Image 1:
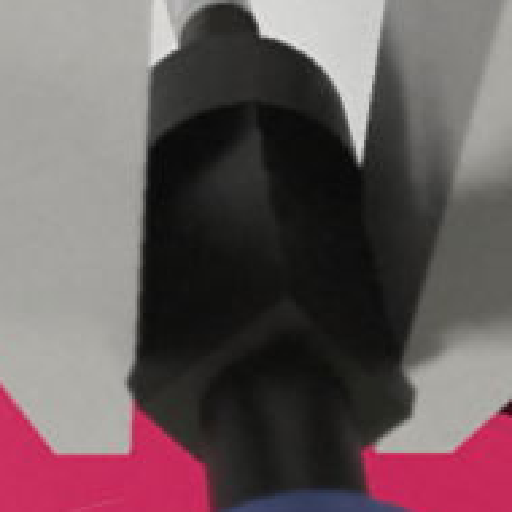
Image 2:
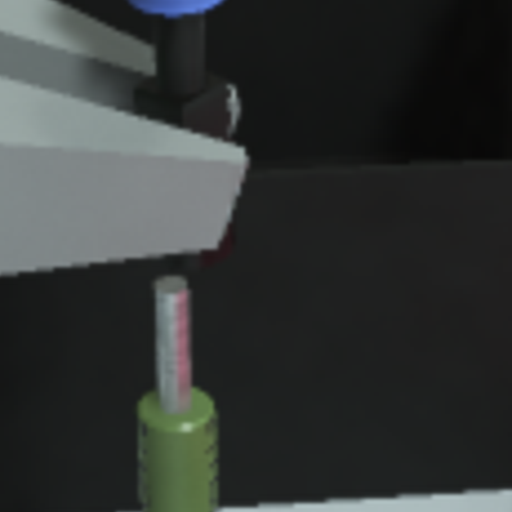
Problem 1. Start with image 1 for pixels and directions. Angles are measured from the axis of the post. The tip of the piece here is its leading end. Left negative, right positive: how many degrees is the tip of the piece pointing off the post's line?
4°
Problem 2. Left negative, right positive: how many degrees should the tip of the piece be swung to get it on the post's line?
-4°
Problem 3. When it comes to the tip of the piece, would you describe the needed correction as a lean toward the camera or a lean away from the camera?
Toward
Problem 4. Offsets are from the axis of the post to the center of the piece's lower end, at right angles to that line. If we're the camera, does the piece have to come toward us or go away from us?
toward us
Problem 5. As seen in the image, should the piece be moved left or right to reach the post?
Right
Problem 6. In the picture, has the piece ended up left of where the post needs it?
Yes
